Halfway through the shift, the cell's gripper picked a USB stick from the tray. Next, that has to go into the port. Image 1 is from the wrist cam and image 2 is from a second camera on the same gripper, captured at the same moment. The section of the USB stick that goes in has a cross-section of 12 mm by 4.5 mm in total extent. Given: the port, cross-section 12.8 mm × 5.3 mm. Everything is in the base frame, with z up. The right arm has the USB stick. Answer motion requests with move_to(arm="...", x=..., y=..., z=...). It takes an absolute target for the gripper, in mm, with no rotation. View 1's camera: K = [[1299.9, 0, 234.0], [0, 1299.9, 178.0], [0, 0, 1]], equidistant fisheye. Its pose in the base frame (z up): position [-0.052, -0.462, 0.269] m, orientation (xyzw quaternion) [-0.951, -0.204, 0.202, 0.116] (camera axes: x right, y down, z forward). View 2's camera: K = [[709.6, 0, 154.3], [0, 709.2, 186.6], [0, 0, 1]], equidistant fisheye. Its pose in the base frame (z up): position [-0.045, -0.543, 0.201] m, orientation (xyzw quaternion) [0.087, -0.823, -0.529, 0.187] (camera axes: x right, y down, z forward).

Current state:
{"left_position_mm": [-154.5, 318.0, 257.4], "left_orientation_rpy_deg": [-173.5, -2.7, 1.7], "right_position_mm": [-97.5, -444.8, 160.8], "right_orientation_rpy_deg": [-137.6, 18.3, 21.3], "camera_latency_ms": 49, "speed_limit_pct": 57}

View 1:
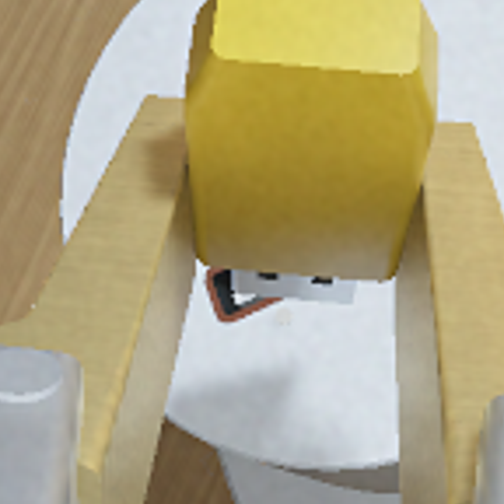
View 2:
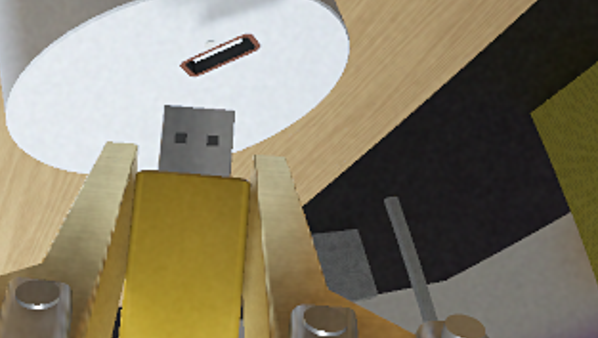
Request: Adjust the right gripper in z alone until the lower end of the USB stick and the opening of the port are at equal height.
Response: move_to(arm="right", x=-97.5, y=-444.8, z=148.8)
